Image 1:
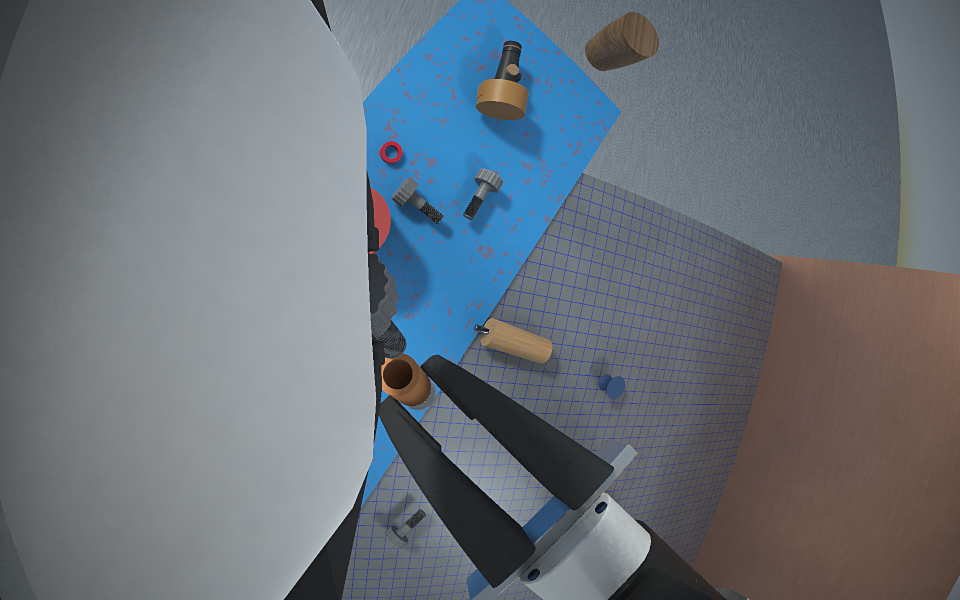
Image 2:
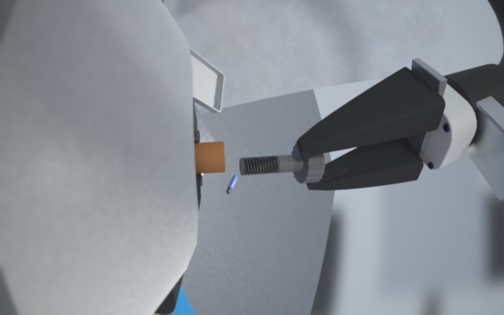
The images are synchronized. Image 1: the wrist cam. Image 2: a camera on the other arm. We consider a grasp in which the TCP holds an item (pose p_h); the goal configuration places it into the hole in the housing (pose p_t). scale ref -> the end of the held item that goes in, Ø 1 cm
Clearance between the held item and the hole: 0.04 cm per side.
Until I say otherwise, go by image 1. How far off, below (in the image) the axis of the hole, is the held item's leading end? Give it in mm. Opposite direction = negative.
-8

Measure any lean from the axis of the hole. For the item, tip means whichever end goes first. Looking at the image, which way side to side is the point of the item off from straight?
Right

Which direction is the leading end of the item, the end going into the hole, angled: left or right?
right
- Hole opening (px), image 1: (397, 374)
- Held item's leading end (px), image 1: (392, 345)
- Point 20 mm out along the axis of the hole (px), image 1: (382, 360)
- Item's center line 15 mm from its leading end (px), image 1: (378, 329)
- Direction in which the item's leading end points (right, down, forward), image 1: [0.11, 0.41, 0.90]
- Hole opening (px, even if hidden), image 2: (224, 156)
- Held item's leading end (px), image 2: (240, 166)
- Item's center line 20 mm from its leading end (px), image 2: (276, 164)
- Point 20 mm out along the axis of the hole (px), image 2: (263, 154)
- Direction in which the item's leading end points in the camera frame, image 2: [-0.97, 0.06, -0.23]
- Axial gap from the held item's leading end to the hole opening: 9 mm
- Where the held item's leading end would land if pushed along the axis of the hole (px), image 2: (224, 167)
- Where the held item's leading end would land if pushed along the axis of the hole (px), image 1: (398, 352)
